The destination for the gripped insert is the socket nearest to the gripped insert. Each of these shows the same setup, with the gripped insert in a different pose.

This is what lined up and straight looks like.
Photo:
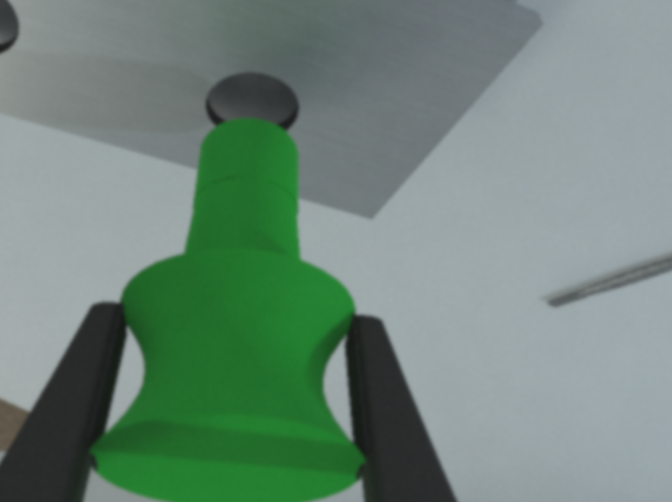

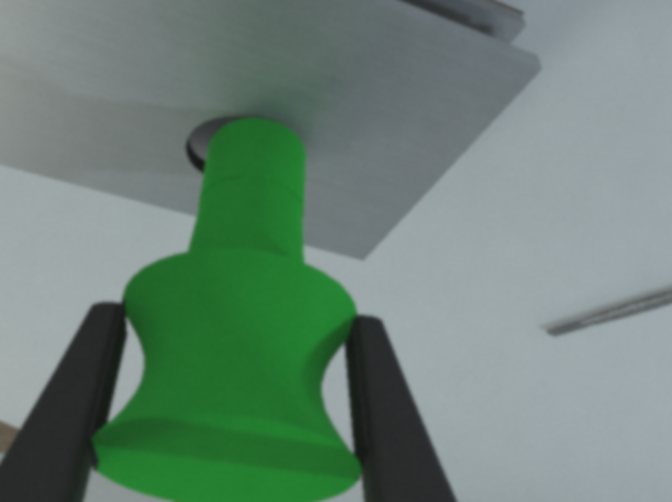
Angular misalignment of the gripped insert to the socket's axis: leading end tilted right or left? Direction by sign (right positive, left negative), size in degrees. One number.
2

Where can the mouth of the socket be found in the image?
[235, 151]

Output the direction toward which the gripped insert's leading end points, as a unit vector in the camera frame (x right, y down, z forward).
[0.04, -0.73, 0.68]

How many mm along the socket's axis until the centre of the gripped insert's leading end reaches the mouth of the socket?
0.6 mm

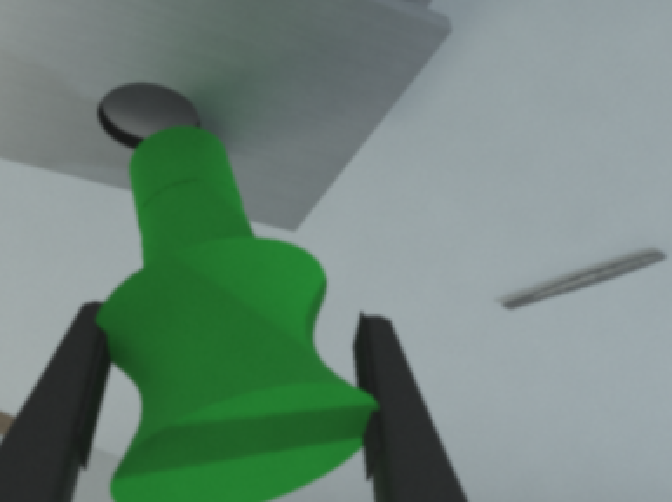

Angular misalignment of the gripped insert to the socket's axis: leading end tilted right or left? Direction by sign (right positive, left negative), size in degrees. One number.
-15

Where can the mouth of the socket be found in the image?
[149, 119]

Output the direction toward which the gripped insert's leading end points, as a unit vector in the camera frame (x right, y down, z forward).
[-0.28, -0.67, 0.68]

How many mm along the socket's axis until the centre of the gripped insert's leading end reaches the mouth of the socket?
5.9 mm

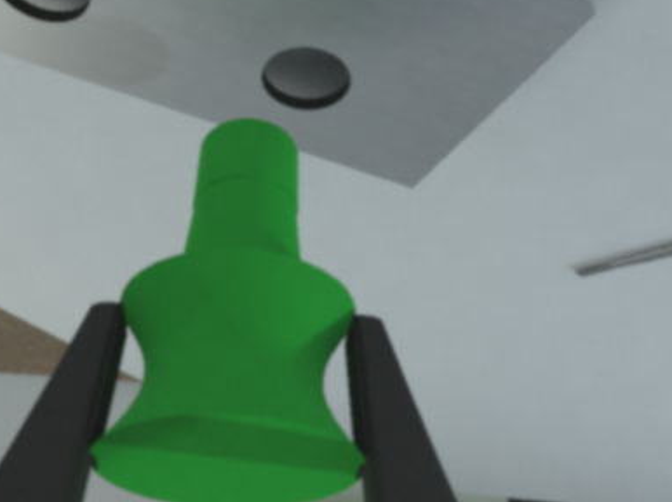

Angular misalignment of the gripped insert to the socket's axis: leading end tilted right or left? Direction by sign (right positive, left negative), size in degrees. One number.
-3

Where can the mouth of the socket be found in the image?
[306, 80]

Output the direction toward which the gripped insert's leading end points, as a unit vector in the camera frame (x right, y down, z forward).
[0.01, -0.73, 0.68]

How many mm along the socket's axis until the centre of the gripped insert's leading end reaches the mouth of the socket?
28.6 mm

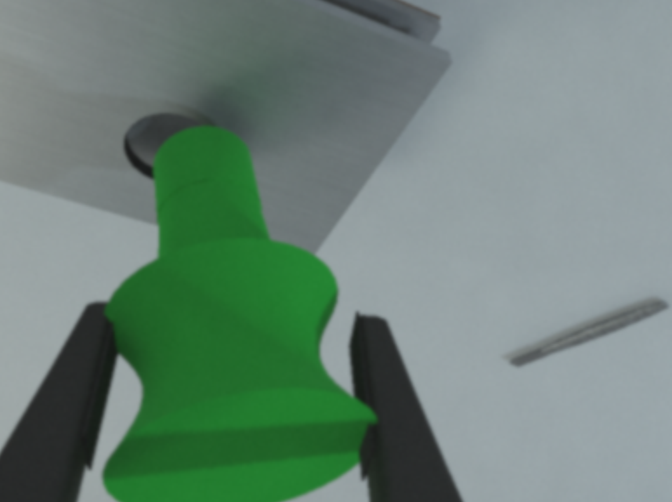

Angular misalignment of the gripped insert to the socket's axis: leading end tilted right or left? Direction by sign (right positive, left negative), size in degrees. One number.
-11

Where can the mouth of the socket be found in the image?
[171, 150]

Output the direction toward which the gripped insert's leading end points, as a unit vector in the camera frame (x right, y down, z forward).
[-0.19, -0.67, 0.71]

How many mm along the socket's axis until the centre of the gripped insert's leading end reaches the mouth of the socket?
7.7 mm

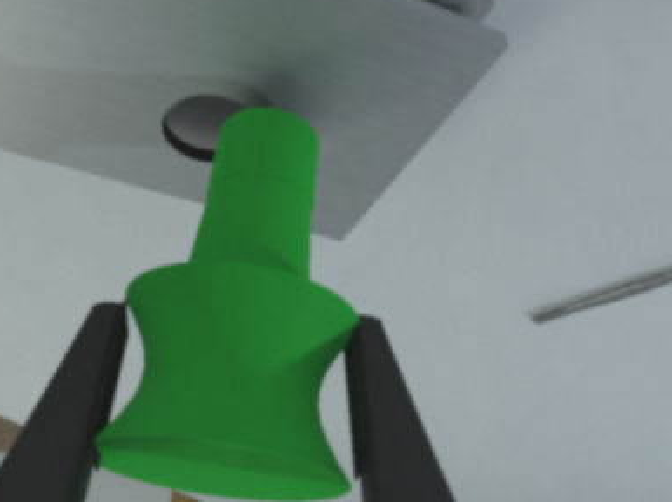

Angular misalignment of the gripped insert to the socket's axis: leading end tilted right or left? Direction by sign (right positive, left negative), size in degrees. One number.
5

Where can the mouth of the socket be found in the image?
[210, 130]

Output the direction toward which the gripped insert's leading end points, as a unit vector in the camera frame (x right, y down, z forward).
[0.11, -0.80, 0.59]

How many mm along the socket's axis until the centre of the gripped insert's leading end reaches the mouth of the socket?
7.2 mm

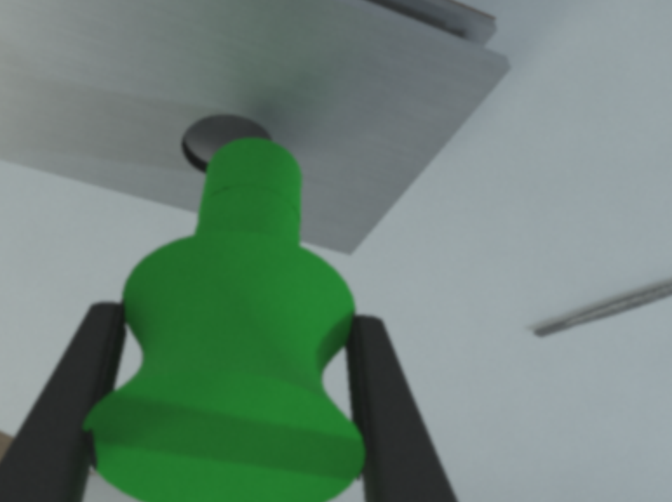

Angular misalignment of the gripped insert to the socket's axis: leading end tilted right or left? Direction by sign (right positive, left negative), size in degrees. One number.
2

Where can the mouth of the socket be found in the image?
[227, 148]

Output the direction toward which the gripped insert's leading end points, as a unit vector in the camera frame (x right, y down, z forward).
[0.03, -0.60, 0.80]

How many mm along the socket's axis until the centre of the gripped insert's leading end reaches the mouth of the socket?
10.0 mm

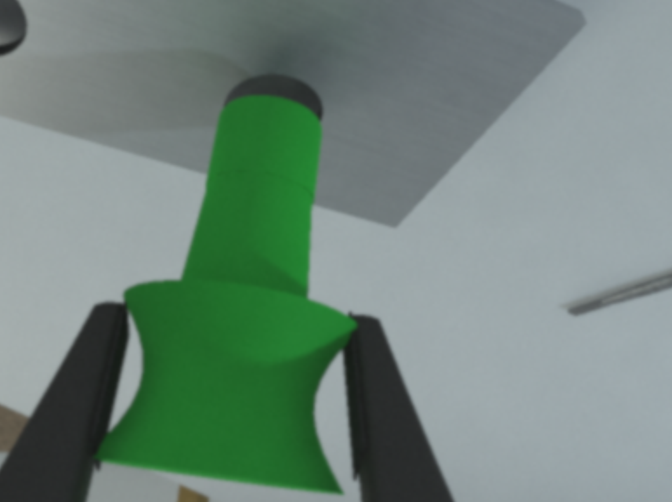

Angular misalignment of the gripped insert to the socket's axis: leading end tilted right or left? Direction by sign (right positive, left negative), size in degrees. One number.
6

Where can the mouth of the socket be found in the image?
[273, 111]

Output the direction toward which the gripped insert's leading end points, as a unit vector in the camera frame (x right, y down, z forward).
[0.12, -0.88, 0.45]

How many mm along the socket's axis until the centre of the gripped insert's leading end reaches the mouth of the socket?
10.0 mm
